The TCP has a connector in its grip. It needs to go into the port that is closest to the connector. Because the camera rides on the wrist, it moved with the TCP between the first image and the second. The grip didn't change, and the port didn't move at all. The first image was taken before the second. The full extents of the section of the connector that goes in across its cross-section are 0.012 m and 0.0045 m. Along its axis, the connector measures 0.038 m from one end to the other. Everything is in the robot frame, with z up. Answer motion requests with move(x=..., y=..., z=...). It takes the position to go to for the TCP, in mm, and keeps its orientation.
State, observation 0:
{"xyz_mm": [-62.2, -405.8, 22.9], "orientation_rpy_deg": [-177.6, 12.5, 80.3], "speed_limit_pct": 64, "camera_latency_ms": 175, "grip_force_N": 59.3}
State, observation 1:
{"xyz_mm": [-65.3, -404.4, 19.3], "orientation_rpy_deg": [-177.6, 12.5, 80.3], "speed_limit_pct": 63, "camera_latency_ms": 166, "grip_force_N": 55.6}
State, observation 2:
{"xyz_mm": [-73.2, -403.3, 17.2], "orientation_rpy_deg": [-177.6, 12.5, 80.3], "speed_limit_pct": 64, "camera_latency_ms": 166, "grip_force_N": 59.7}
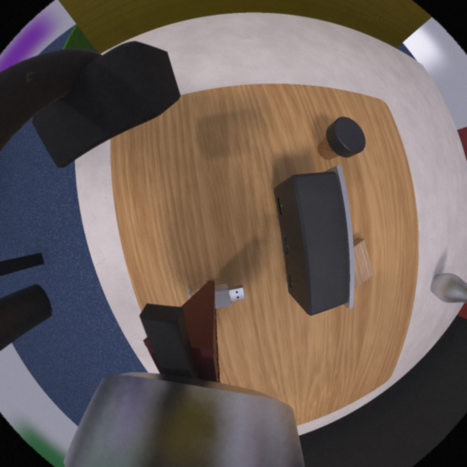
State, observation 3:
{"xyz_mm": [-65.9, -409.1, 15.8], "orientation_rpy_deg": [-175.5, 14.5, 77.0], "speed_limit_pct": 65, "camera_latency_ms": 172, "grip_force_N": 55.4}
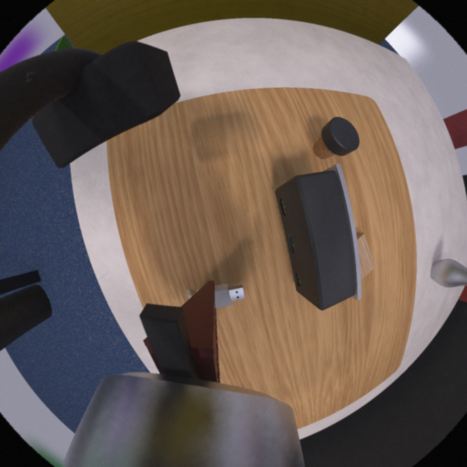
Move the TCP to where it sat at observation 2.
move(x=-73.2, y=-403.3, z=17.2)

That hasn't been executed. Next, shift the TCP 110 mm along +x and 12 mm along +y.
move(x=44.1, y=-397.1, z=15.8)
